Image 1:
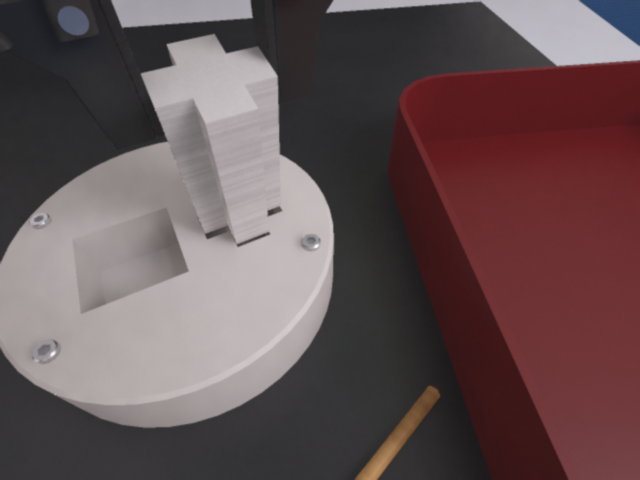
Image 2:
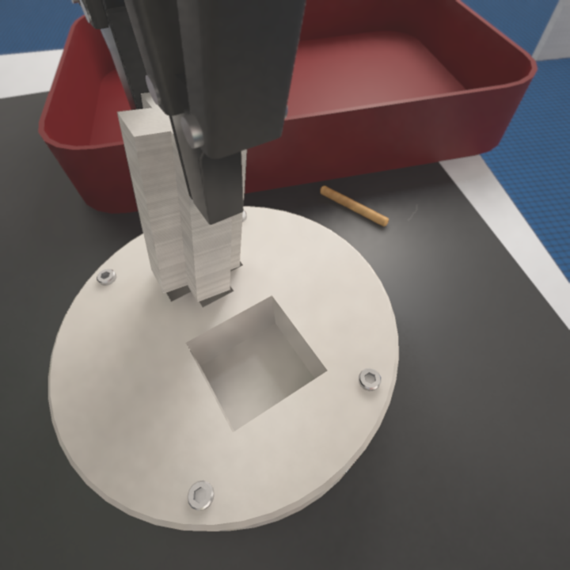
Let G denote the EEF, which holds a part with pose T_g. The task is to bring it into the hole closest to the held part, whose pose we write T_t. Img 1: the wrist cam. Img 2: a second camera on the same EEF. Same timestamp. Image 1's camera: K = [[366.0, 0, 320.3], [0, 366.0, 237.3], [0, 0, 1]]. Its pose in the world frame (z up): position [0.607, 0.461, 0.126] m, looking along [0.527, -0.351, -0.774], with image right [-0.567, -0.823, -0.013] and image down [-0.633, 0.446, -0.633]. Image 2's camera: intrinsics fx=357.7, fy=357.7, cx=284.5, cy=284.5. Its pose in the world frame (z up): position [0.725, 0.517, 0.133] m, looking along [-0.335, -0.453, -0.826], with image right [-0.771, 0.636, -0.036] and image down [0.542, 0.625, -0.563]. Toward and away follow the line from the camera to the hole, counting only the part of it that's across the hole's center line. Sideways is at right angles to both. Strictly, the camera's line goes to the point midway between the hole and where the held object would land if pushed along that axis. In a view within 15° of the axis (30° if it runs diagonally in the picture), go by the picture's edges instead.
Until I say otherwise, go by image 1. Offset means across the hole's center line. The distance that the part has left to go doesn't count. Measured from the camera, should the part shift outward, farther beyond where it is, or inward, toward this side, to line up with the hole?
Inward
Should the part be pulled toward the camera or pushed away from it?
pulled
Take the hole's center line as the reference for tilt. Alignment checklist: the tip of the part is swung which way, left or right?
left
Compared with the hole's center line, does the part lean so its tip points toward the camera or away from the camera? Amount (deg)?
Away, 12°
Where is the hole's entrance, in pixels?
(240,213)
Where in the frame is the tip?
(237,206)
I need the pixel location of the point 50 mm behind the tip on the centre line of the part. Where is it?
(214,94)
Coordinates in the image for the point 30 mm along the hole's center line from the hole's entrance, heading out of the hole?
(222,147)
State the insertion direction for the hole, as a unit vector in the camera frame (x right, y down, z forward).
[0.01, 0.63, 0.77]
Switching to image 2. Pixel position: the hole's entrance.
(201,271)
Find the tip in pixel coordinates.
(196,267)
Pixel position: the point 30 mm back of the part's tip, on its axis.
(191,200)
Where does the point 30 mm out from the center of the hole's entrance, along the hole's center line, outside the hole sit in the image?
(178,213)
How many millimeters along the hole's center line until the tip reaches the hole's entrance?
3.1 mm
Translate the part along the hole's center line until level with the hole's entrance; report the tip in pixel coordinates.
(198,272)
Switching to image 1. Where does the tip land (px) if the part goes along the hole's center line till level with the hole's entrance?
(239,212)
